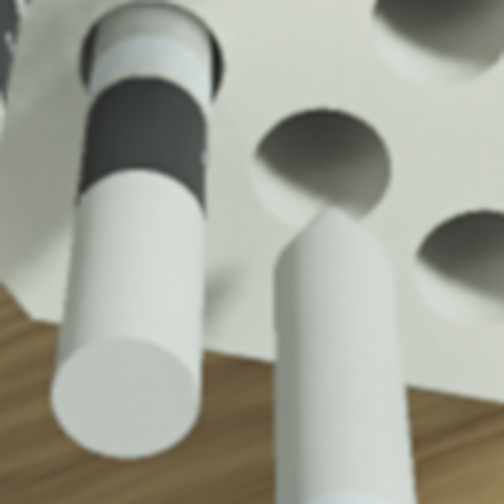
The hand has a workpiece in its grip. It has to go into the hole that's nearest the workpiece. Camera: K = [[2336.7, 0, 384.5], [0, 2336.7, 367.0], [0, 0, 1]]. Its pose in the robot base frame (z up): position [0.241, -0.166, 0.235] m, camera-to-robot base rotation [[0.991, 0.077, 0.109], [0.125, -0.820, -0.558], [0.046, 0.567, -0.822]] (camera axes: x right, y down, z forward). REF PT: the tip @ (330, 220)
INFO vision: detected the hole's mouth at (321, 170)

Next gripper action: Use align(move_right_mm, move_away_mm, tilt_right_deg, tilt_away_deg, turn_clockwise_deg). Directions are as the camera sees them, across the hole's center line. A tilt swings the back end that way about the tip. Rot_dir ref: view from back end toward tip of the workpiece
align(-0.5, -0.7, 0, 0, 0)
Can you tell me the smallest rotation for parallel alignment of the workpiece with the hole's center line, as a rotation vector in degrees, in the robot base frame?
[0, 0, 0]
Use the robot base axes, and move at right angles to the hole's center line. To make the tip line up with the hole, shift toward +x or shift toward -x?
-x
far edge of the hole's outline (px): (324, 230)
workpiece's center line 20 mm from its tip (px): (336, 343)
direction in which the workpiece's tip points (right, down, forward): [-0.05, -0.57, 0.82]
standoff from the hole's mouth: 7.8 mm
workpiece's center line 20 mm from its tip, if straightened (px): (336, 343)
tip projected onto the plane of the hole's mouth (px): (327, 176)
